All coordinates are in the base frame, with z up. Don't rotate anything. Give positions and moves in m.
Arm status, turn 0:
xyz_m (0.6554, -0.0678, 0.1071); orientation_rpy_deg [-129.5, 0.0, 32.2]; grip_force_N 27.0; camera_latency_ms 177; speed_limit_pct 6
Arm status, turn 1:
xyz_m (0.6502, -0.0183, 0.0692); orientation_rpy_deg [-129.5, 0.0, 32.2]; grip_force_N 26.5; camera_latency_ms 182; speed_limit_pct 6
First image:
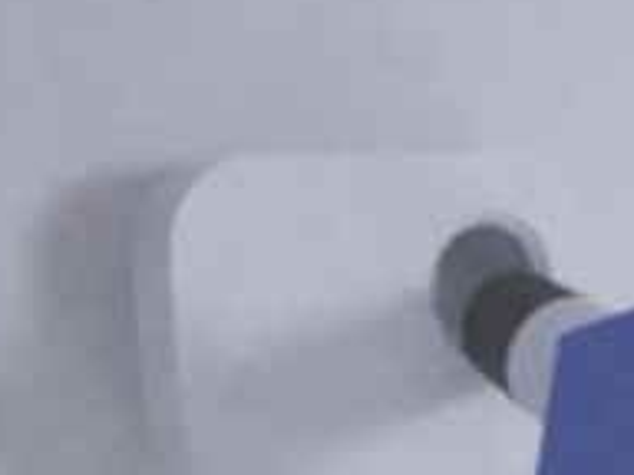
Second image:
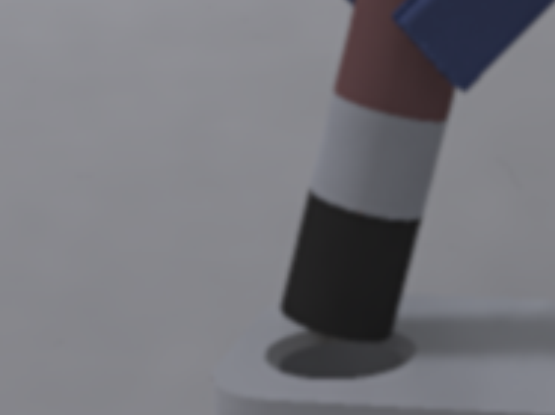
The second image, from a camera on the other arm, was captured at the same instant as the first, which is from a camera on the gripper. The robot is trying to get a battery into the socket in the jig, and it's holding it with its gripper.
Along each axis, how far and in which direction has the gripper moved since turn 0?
(-0.0052, 0.0495, -0.0379)

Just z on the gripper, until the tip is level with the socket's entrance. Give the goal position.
(0.6502, -0.0183, 0.0667)
